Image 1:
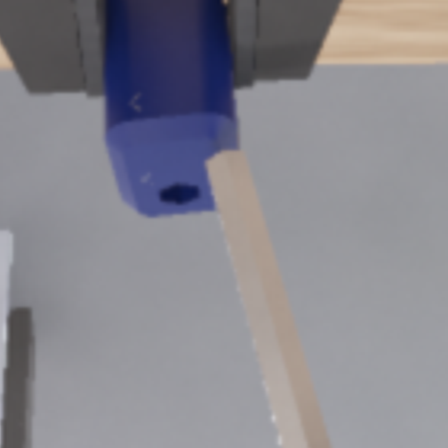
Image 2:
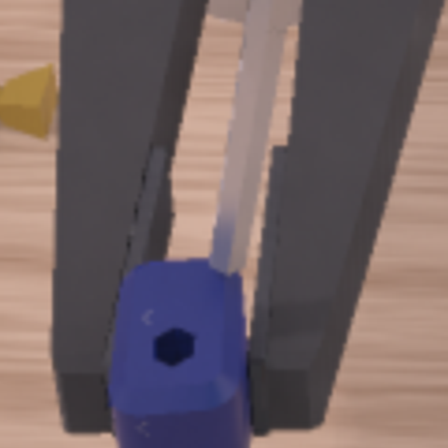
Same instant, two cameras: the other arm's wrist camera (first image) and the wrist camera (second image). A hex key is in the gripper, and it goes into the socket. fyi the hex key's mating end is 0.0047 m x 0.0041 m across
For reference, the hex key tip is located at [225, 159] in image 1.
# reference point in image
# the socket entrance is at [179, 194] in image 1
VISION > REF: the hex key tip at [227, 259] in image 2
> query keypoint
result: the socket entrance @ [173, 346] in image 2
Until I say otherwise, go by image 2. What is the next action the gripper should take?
Tilt the hex key's back end 10 degrees left, pivoting on its leading end. Shift the hex key 7 mm left and 9 mm closer to the camera. Then slide it straight in.
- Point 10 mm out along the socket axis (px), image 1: [183, 280]
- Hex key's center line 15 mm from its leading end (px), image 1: [262, 293]
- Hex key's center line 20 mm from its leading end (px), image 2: [248, 132]
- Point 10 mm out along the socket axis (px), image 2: [166, 284]
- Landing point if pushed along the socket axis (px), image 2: [228, 270]
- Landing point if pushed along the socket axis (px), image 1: [223, 144]
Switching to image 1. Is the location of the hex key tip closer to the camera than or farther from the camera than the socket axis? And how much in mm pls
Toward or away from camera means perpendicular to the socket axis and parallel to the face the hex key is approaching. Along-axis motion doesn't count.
10 mm closer
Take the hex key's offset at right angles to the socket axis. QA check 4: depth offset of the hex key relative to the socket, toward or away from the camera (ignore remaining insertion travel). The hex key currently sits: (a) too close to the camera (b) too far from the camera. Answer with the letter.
a
